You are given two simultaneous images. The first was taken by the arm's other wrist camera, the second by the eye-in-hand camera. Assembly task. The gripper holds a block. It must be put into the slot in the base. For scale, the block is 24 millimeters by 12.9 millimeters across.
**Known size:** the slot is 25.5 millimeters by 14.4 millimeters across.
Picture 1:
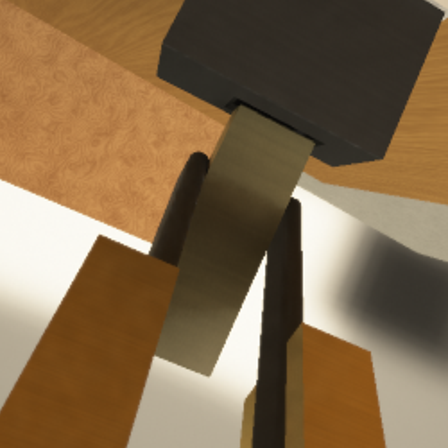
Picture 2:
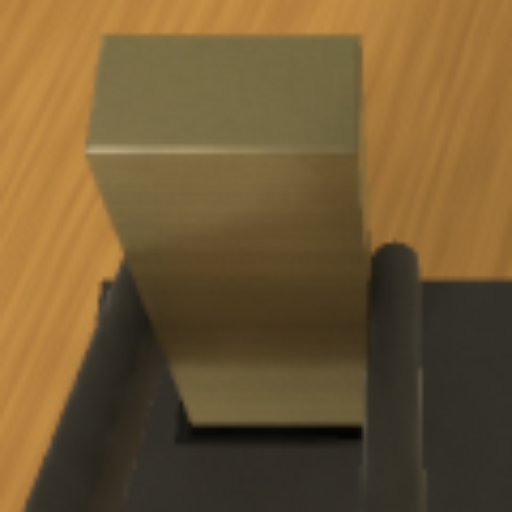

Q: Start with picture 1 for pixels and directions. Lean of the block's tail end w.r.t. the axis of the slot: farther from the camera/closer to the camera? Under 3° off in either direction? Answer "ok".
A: ok
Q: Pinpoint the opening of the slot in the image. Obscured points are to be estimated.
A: [273, 124]
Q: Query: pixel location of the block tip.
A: [273, 125]
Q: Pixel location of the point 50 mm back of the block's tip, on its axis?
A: [197, 287]
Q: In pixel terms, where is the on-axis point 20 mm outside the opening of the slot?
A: [244, 186]
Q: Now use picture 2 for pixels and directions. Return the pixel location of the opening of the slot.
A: [287, 382]
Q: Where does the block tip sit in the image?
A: [285, 380]
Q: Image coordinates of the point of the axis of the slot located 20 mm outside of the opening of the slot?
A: [275, 321]
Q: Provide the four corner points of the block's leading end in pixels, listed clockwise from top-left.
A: [203, 339], [371, 339], [370, 422], [196, 422]
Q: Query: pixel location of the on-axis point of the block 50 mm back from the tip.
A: [247, 196]
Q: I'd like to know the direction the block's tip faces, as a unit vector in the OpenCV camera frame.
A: [0.00, 0.50, 0.86]
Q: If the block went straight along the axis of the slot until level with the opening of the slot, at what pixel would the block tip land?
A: [285, 380]
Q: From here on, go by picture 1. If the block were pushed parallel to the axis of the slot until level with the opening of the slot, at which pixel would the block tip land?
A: [273, 125]
